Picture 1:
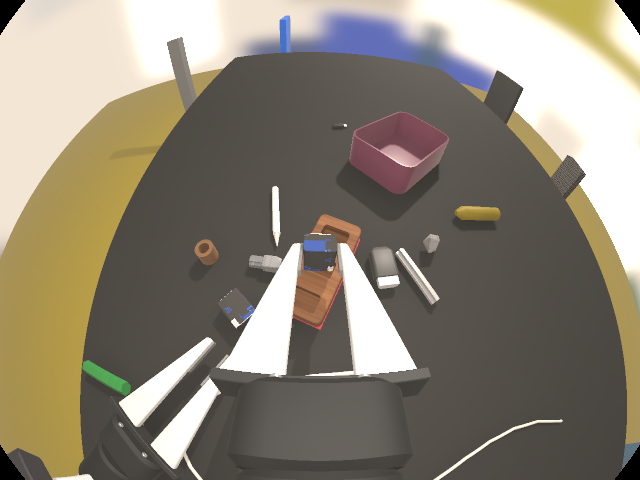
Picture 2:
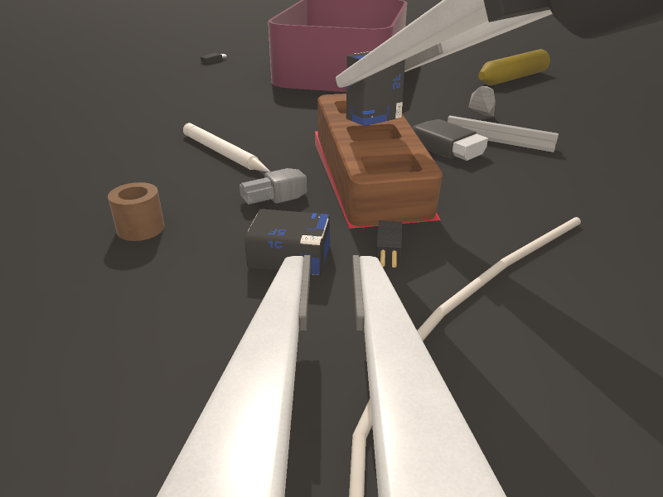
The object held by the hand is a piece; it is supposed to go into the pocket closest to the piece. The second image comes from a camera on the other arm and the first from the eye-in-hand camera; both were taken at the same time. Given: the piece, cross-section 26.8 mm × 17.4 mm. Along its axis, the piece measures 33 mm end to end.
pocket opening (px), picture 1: (319, 265)
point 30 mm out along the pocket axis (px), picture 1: (319, 252)
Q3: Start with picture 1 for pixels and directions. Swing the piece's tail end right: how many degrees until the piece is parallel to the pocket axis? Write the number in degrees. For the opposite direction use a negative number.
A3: -3
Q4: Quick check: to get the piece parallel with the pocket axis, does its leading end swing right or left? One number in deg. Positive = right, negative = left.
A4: 3
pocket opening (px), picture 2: (373, 132)
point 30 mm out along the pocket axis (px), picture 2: (377, 78)
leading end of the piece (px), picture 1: (318, 262)
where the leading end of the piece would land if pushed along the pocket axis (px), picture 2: (372, 133)
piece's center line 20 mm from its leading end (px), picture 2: (375, 80)
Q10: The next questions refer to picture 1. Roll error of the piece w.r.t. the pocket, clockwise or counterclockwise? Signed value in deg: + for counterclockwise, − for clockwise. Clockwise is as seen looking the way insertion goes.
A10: 24
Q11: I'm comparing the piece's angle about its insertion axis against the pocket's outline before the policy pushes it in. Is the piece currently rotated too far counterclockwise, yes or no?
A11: Yes.
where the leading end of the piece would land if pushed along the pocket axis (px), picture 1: (318, 266)
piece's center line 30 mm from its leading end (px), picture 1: (320, 244)
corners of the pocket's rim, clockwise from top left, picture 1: (310, 252), (337, 263), (329, 280), (302, 268)
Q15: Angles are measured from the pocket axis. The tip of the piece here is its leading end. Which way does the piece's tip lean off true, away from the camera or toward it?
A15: Toward
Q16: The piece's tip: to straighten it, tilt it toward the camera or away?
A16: Away, by 7°.
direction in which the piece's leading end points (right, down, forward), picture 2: [0.00, 0.87, 0.50]
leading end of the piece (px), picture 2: (373, 118)
